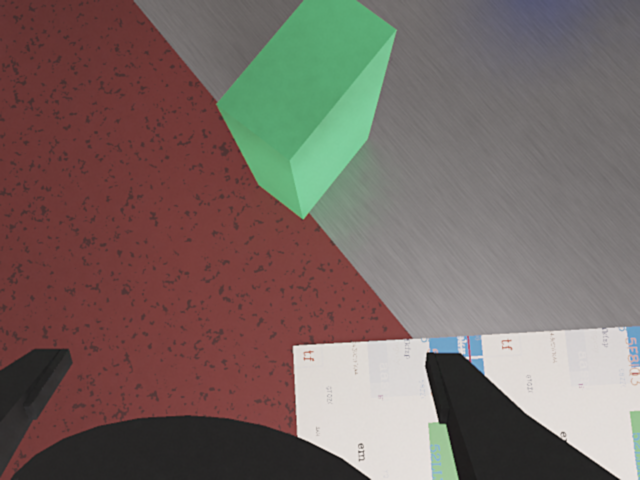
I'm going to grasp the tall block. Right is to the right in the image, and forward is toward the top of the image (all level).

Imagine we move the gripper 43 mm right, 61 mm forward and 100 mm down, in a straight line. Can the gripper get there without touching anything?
Yes.

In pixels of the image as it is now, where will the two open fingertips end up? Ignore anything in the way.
(266, 206) and (470, 207)
